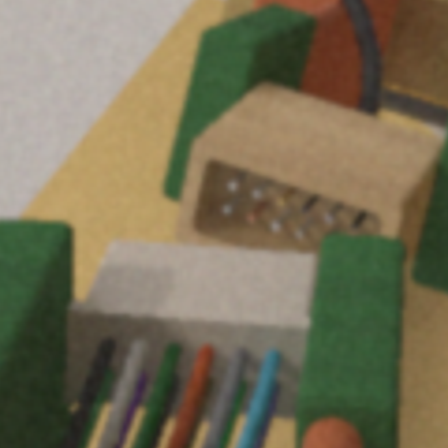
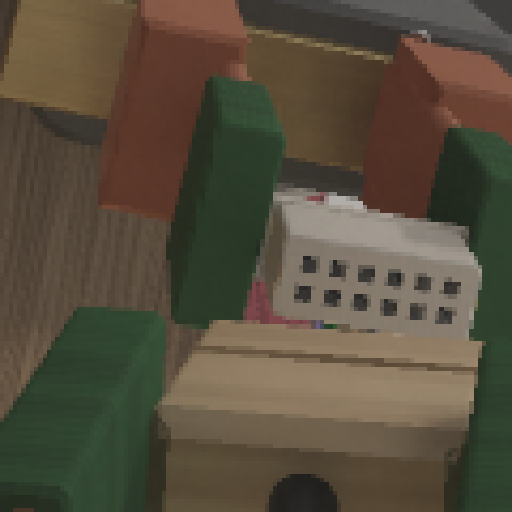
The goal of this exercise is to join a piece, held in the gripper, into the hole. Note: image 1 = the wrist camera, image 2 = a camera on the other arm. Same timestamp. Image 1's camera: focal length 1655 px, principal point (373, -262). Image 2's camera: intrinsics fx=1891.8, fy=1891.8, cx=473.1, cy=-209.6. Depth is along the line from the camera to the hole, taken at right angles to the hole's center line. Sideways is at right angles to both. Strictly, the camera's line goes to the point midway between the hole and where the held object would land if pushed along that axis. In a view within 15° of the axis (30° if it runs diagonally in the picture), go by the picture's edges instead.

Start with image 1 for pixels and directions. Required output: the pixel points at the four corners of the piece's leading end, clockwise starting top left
(109, 237), (320, 253), (315, 333), (106, 317)
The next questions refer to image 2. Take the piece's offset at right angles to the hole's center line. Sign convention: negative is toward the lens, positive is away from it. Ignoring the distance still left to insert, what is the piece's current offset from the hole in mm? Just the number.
-2.9
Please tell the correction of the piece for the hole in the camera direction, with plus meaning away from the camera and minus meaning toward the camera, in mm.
+2.9 mm
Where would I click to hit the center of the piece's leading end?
(377, 291)
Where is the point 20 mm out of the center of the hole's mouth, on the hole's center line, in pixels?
(370, 332)
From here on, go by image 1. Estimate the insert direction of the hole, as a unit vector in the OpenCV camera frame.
[0.27, -0.09, 0.96]
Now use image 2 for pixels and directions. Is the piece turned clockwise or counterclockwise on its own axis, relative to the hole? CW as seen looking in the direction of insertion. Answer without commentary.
Counterclockwise
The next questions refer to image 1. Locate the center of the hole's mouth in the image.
(285, 223)
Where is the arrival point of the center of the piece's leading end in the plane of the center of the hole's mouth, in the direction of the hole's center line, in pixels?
(290, 198)
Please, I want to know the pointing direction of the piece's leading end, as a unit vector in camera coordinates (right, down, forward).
[0.04, -0.15, 0.99]
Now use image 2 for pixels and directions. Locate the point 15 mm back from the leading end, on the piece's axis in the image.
(360, 250)
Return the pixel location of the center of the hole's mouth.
(344, 401)
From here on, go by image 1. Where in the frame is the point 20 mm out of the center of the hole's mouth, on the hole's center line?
(222, 296)
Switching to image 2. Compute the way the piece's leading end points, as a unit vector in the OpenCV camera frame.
[0.18, 0.04, -0.98]
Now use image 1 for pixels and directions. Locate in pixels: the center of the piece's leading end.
(212, 285)
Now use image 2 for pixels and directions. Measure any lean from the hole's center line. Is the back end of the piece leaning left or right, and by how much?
Left, 13°
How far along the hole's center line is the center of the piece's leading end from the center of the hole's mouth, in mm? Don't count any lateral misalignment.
24.2 mm
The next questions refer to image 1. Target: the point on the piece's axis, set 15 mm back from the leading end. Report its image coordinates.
(190, 364)
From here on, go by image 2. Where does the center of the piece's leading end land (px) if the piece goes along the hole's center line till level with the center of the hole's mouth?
(346, 368)
